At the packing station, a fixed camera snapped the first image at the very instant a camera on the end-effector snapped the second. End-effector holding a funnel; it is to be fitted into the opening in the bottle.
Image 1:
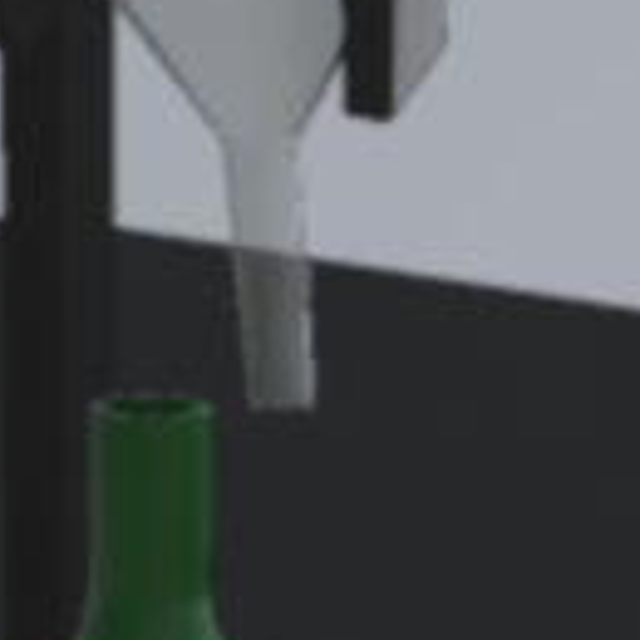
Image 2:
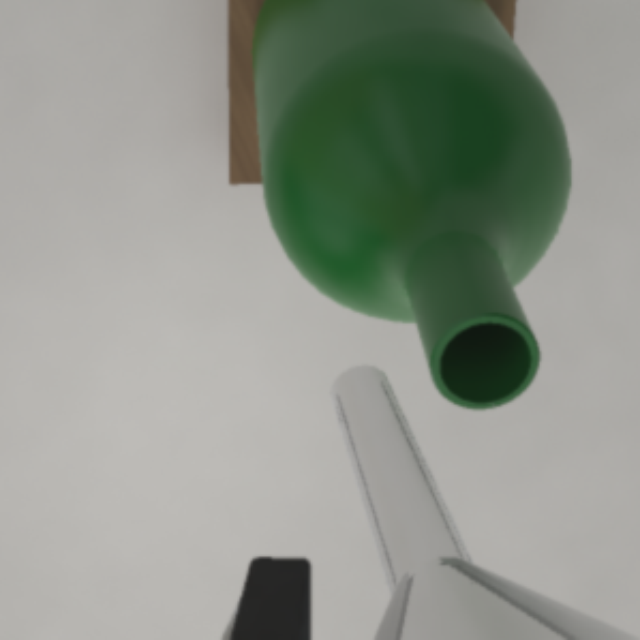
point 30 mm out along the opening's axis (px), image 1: [151, 179]
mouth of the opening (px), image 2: [485, 363]
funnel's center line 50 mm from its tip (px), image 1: [251, 25]
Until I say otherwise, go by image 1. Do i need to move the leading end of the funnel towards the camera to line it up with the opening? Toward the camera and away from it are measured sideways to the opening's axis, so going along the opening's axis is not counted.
no
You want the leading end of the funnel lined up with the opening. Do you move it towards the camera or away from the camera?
away
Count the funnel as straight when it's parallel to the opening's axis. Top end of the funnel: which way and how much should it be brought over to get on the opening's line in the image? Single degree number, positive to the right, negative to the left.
5°
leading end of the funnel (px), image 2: [359, 389]
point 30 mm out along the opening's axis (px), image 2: [536, 503]
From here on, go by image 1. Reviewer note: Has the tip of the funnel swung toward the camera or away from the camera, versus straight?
The tip has swung 10° toward the camera.
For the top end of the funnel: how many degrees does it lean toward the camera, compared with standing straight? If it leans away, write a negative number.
-10°
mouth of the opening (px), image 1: [150, 405]
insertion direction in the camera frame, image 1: [-0.06, 0.97, 0.22]
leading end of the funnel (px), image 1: [282, 406]
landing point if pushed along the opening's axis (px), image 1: [282, 413]
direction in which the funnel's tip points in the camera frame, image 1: [0.07, 0.99, 0.08]
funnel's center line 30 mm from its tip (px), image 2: [423, 556]
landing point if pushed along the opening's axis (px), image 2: [358, 385]
